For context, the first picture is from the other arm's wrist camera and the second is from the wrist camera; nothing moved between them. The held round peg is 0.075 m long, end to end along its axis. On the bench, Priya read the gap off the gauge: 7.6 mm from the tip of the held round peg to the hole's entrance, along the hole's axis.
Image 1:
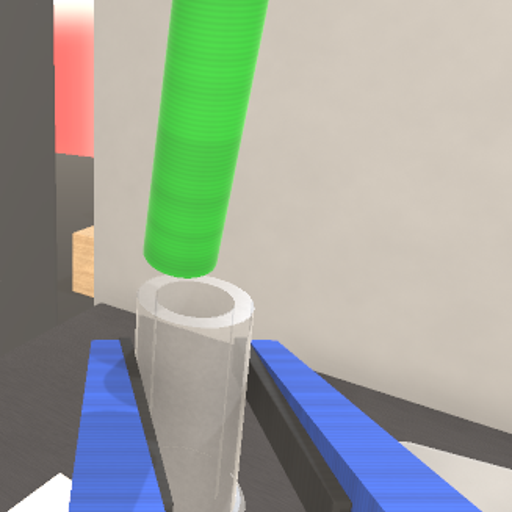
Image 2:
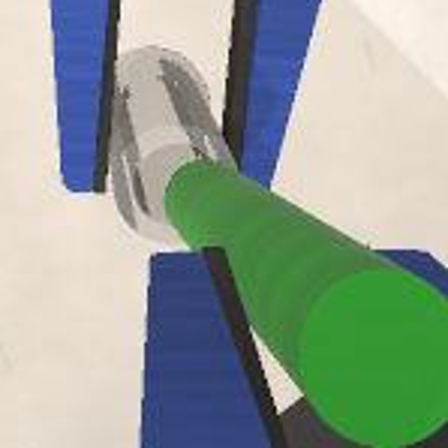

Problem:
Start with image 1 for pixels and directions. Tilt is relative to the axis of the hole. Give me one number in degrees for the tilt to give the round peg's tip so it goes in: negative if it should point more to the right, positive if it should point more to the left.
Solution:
-5°
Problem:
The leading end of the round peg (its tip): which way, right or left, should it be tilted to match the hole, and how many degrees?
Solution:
Right, 5°
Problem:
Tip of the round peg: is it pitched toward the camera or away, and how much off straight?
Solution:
Away, 14°
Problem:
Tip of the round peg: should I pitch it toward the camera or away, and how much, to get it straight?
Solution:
Toward, 14°
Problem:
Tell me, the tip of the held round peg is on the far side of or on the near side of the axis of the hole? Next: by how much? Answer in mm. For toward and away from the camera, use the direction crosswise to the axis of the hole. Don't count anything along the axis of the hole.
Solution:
Near side, 1.6 mm
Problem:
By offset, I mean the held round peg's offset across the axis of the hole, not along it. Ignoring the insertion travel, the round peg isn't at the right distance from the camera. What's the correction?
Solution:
Move it farther from the camera.
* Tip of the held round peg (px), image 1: (179,254)
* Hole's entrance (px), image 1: (194,298)
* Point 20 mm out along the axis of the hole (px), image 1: (203,170)
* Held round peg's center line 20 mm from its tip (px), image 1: (199,130)
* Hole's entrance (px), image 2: (176,184)
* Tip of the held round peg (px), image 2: (205,201)
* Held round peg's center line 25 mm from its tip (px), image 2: (240,231)
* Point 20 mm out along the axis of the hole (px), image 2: (196,248)
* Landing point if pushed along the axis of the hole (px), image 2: (197,179)
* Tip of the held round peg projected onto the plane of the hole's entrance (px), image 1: (177,301)
